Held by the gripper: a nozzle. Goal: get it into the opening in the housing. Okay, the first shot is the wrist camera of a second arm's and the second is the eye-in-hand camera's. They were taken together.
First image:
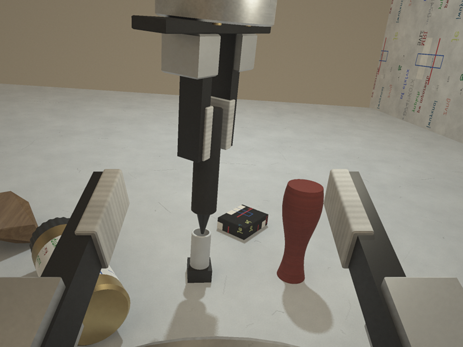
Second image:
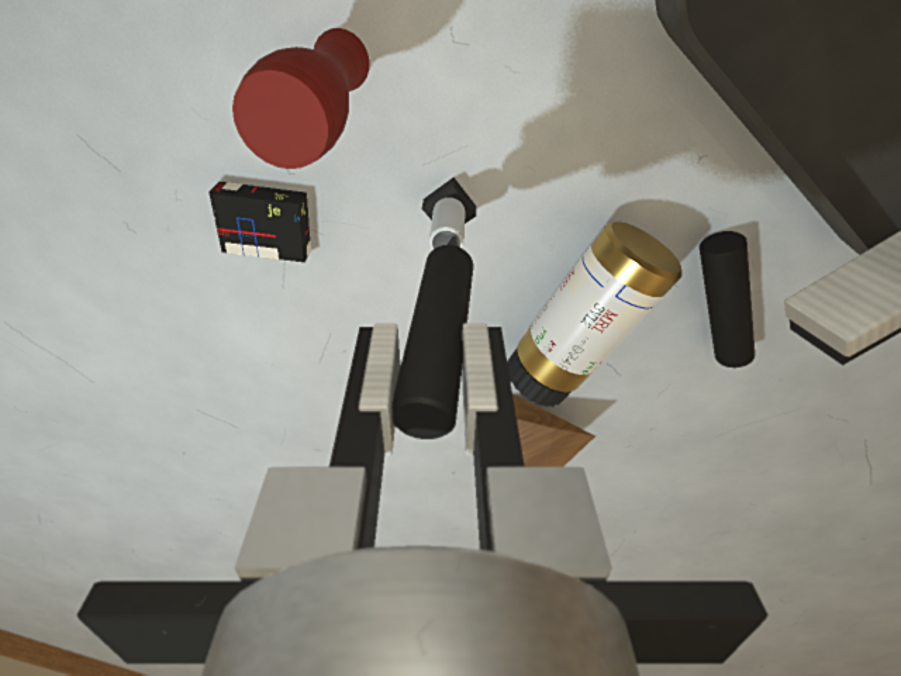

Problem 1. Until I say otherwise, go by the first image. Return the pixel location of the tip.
[202, 233]
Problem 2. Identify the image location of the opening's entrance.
[201, 232]
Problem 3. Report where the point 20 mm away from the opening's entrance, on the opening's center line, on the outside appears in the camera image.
[203, 206]
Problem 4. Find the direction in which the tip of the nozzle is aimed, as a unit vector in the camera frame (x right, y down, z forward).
[-0.08, 0.96, 0.27]
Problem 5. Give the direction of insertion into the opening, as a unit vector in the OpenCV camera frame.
[-0.08, 0.94, 0.34]
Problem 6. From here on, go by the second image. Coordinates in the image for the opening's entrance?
[446, 243]
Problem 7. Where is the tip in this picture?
[454, 238]
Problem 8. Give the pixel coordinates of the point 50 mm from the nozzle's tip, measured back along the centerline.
[439, 324]
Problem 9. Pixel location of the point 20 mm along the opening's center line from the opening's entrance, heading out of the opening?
[443, 271]
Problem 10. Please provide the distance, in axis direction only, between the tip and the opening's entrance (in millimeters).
1 mm
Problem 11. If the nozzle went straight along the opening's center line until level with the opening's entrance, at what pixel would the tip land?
[454, 237]
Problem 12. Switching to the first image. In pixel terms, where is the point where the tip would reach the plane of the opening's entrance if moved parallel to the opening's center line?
[202, 235]
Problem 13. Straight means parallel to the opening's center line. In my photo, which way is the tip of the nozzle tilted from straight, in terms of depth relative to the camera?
Toward the camera
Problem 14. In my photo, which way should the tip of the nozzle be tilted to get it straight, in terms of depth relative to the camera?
Away from the camera
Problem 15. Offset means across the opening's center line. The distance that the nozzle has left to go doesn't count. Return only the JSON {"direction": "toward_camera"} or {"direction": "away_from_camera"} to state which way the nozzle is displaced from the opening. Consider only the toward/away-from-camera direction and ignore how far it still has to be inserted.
{"direction": "toward_camera"}
